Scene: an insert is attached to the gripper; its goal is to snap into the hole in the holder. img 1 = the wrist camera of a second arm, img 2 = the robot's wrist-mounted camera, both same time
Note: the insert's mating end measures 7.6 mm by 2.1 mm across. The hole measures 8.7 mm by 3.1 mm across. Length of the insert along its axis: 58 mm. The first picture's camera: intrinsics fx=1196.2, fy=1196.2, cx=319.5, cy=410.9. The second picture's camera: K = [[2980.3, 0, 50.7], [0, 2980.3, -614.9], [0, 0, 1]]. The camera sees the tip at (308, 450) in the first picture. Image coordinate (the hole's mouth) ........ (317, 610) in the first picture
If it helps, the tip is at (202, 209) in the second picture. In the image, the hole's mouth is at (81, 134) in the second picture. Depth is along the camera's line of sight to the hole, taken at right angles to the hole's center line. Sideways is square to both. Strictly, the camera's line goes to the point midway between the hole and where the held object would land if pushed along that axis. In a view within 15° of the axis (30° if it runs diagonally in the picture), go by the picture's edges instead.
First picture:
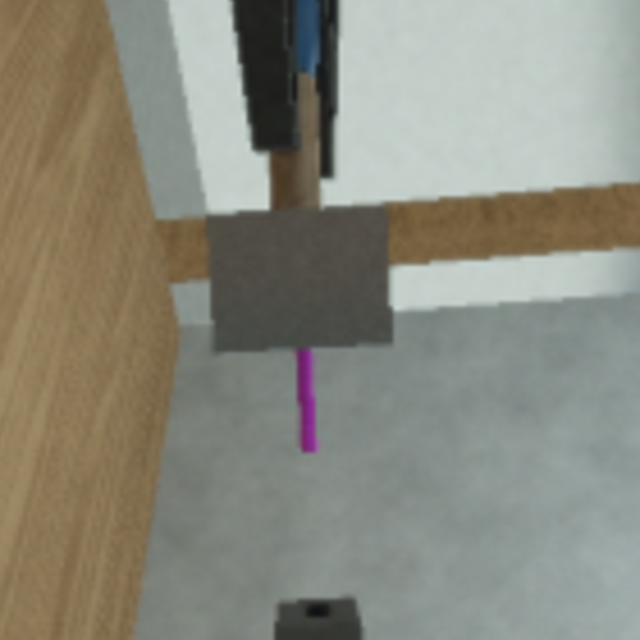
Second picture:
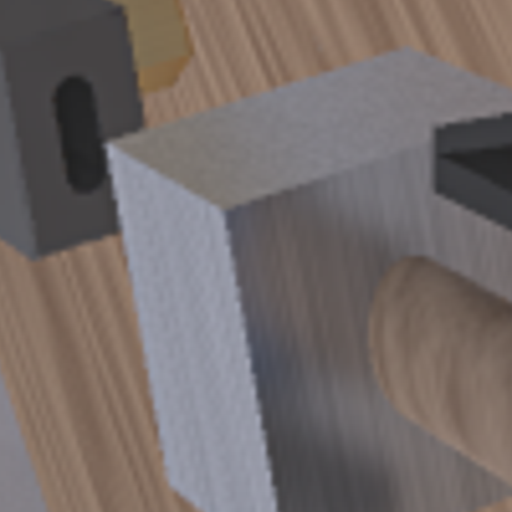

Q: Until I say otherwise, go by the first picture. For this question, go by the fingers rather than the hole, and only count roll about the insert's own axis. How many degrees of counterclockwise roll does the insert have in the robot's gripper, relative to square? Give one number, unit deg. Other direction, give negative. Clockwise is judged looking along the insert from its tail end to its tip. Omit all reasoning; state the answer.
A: +11

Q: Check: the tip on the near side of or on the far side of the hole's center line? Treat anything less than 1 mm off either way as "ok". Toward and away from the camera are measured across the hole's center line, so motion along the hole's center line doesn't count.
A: ok

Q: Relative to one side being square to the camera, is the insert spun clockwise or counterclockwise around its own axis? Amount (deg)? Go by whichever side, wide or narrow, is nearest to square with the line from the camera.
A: Unclear from this view: somewhere between 14° clockwise and 22° counterclockwise. I'd look again from closer, or from another side.

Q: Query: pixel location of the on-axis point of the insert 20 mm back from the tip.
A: (300, 294)

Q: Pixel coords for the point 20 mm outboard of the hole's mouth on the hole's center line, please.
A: (309, 455)

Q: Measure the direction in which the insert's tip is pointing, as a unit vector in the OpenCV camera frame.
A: [0.05, 1.00, 0.04]

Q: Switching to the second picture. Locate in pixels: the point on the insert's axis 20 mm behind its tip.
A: (343, 293)

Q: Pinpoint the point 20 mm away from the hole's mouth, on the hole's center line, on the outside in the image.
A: (197, 204)

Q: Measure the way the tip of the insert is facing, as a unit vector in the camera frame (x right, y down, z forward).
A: [-0.38, 0.00, 0.93]

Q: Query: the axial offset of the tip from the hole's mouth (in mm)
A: 21

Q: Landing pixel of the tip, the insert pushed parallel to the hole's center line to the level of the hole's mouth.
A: (82, 137)

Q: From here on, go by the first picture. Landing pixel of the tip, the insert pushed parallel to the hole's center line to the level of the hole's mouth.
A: (317, 610)
